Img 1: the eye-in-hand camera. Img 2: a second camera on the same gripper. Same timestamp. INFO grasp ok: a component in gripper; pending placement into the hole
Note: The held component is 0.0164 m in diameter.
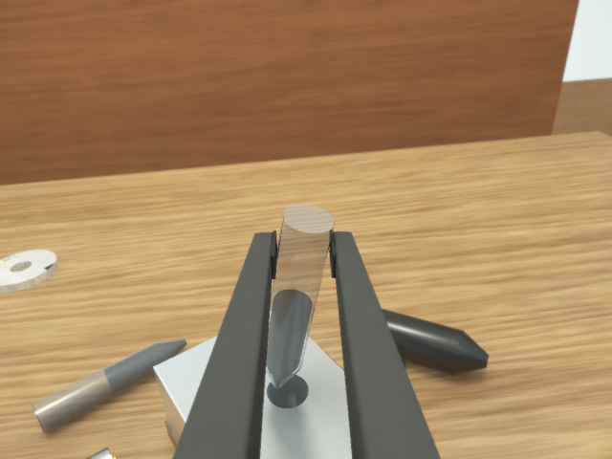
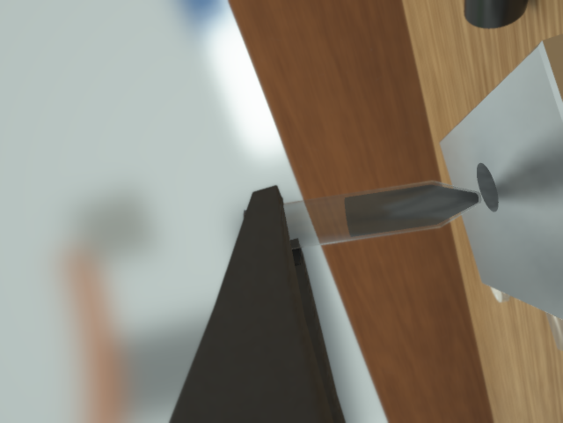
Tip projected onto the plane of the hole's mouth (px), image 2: (486, 195)
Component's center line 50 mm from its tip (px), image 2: (334, 219)
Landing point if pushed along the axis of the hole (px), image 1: (277, 387)

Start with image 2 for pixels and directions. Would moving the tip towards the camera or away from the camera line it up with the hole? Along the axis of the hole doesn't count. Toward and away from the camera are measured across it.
Towards
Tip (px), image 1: (277, 383)
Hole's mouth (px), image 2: (487, 187)
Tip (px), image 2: (478, 197)

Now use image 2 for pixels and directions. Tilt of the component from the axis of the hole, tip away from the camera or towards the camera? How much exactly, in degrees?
Away, 7°
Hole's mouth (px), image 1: (287, 390)
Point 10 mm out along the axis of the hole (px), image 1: (286, 373)
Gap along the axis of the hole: 2.5 mm

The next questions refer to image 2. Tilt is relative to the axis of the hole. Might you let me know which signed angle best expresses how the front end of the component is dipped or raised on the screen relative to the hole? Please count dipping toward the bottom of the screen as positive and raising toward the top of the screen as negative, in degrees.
+7°
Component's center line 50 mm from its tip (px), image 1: (294, 292)
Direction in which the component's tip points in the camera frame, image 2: [0.99, -0.15, -0.05]

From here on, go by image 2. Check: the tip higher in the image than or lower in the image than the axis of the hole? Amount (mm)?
Lower, 2.6 mm

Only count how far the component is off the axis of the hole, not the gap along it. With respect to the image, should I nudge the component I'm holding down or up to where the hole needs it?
up
